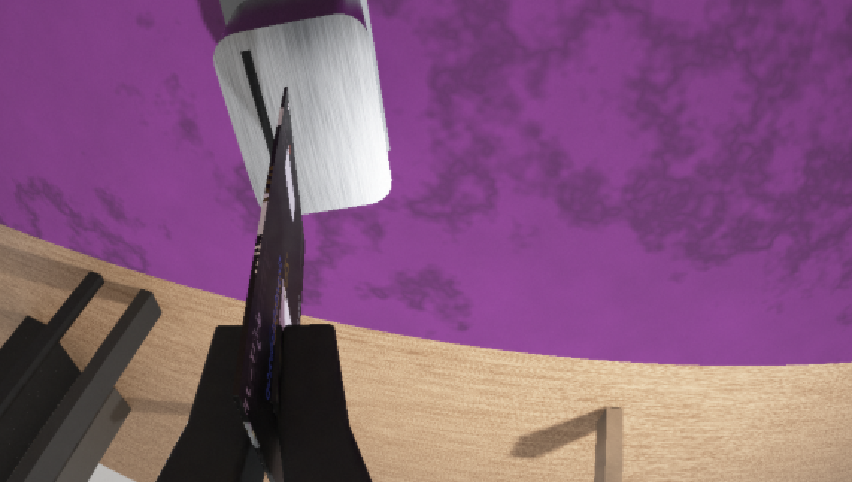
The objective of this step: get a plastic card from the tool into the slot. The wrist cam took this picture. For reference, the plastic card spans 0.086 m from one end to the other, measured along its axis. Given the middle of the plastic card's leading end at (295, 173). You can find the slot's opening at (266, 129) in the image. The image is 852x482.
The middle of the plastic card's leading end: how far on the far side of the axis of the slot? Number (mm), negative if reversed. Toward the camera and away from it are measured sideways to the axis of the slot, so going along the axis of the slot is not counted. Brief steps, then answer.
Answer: Tip at (295, 173), slot at (266, 129)
Gap along the axis ≈ 27.6 mm
Pushed straight in, it lands at (299, 124)
Its miss has a component of 9.4 px to the near side
Scale that way ≈ 2.66 px/mm
Offset = 9.4 / 2.66 = 3.5 mm
Answer: -3.5

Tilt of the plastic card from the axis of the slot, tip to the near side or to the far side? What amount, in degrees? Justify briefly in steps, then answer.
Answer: Tip at (295, 173)
50 mm back along its center line: (281, 313)
If it were straight, that would be at (286, 311)
The difference has a component of 2.4 px to the far side
At about 3.05 px/mm, that's 2.4 / 3.05 = 0.8 mm
Its rear end leans asin(0.8 / 50) = 1° that way, so its tip points to the near side
Answer: Near side, 1°

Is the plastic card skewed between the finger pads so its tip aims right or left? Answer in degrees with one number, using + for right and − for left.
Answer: +1

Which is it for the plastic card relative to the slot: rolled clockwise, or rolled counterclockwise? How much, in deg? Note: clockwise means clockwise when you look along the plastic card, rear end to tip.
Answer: Clockwise, 7°

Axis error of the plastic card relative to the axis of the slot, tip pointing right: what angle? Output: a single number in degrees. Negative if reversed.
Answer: +1

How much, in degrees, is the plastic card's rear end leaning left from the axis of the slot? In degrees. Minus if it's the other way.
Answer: +1

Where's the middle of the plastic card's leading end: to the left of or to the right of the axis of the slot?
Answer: Right

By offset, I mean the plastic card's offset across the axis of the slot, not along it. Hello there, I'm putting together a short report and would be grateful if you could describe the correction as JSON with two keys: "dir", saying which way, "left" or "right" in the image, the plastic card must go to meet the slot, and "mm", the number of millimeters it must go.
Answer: {"dir": "left", "mm": 10.2}

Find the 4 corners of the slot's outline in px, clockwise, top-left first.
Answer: (240, 51), (250, 49), (290, 196), (282, 197)

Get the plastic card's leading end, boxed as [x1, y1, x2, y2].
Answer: [284, 91, 304, 240]

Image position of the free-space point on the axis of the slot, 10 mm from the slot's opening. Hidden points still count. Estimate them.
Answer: (263, 145)

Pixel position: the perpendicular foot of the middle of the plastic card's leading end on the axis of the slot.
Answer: (258, 178)
